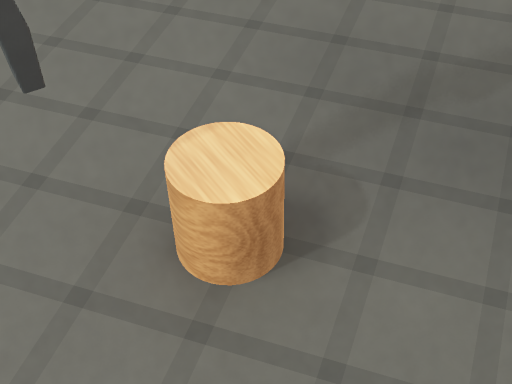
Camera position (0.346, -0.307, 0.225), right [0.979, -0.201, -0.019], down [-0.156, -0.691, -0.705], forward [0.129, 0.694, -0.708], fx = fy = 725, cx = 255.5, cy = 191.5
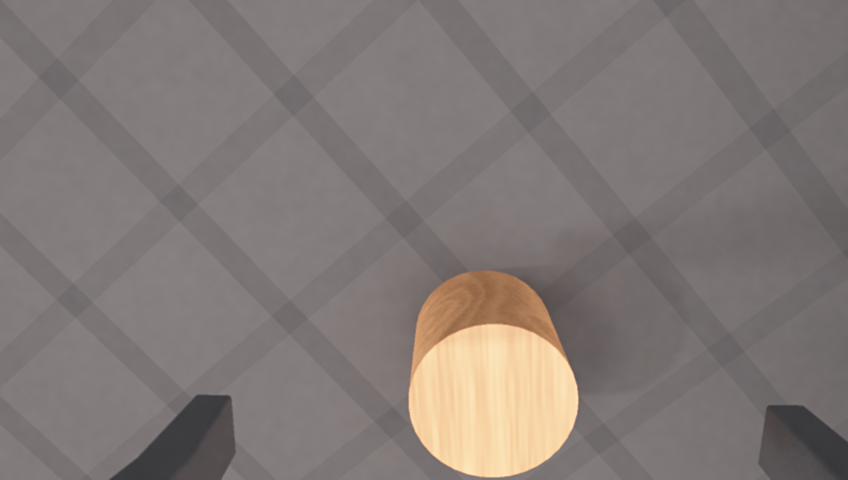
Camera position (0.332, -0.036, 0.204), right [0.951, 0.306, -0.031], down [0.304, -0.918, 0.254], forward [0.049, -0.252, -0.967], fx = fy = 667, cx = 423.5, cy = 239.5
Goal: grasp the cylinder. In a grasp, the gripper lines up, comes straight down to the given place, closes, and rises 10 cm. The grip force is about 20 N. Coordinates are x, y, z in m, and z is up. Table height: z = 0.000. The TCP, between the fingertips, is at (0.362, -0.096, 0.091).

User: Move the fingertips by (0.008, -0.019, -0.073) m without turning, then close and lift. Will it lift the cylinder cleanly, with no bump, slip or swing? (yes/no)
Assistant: yes

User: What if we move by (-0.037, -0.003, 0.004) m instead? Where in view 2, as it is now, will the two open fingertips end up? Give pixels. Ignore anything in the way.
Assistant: (27, 392) and (572, 402)

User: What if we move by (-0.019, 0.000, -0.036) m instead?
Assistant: (205, 323) and (620, 329)
